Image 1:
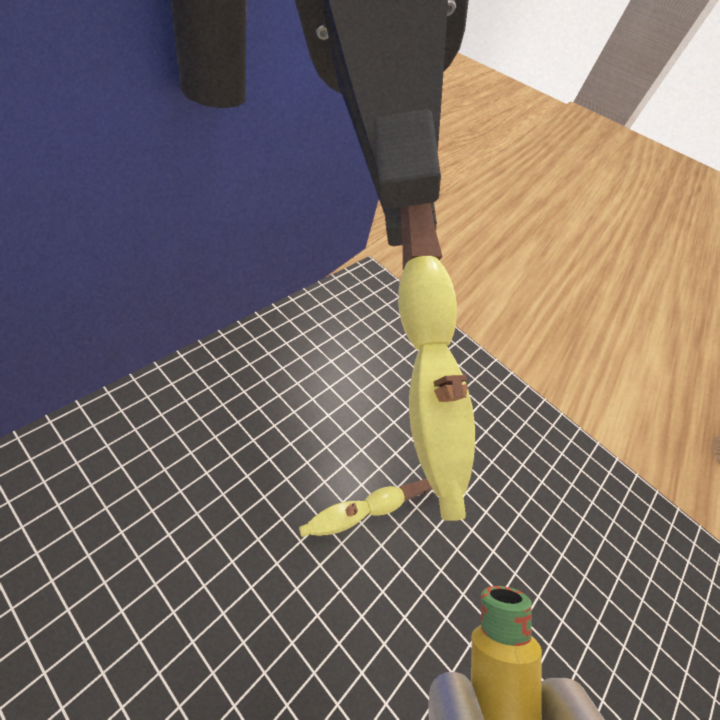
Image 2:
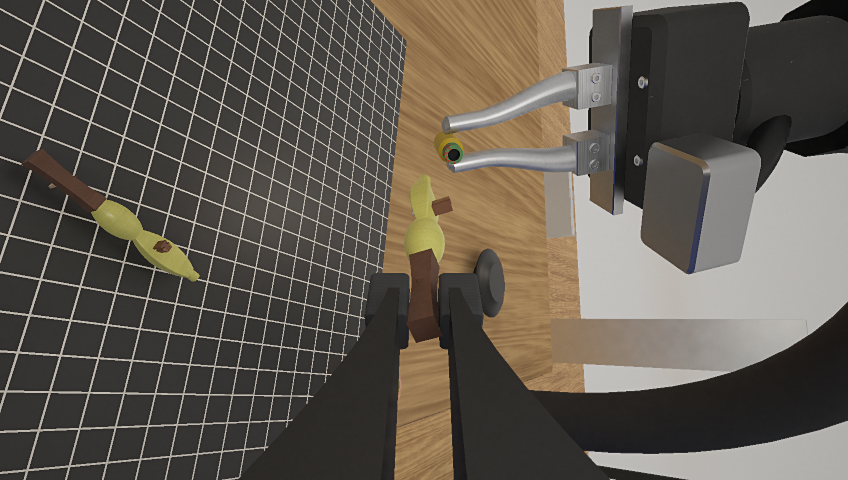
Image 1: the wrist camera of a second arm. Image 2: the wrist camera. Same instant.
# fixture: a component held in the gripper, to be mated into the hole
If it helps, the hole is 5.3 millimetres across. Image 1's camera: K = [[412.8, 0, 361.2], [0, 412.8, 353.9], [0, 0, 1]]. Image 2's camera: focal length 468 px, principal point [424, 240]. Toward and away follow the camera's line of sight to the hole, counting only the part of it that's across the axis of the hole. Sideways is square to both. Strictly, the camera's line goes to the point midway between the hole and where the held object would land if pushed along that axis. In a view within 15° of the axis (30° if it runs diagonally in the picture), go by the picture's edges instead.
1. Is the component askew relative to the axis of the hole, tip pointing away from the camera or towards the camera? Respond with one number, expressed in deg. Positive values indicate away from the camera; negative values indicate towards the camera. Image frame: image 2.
-4
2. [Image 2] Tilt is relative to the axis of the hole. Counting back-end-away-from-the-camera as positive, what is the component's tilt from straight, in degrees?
4 degrees
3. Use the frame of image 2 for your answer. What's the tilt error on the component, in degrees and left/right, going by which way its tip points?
10° right
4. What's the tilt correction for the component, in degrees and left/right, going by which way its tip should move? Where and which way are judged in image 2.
10° left
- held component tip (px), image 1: [453, 518]
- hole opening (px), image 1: [505, 595]
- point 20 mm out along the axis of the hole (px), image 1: [506, 476]
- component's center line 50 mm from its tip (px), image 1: [425, 293]
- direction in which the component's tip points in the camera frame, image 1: [0.08, 0.97, -0.23]
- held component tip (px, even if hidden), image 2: [424, 179]
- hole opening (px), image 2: [453, 155]
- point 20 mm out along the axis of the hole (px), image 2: [463, 168]
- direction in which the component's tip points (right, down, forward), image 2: [0.00, -0.54, 0.84]
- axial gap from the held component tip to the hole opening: 0.8 cm
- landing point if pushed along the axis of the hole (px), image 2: [421, 173]
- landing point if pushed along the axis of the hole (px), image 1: [453, 560]
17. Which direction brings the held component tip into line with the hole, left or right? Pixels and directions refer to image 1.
right
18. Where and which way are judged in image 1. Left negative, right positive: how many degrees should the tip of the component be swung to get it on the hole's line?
-9°
